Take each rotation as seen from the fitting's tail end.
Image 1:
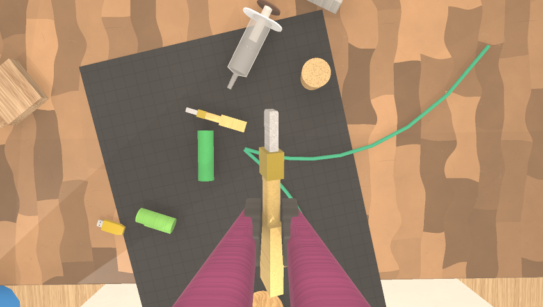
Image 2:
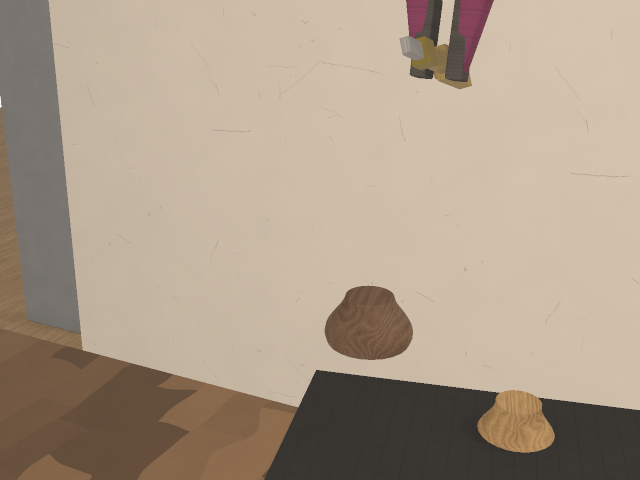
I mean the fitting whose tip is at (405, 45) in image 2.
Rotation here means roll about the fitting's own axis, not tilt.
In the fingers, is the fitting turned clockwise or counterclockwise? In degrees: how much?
Clockwise, 20 deg
